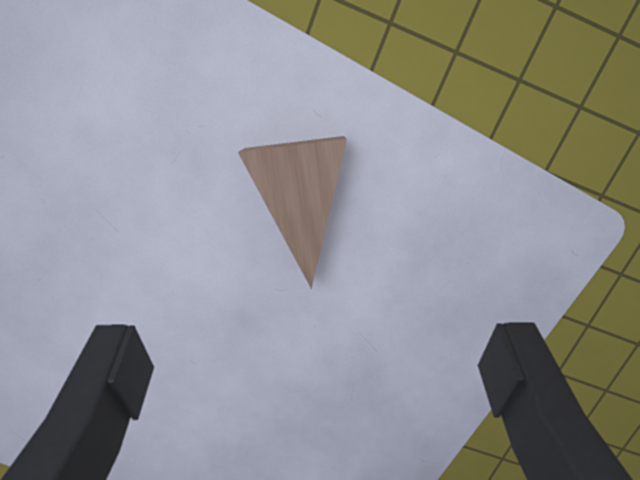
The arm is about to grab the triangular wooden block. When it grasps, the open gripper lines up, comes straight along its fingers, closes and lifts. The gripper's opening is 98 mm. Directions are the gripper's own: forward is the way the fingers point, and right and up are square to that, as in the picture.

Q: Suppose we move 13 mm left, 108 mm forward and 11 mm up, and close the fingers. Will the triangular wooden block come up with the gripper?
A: No
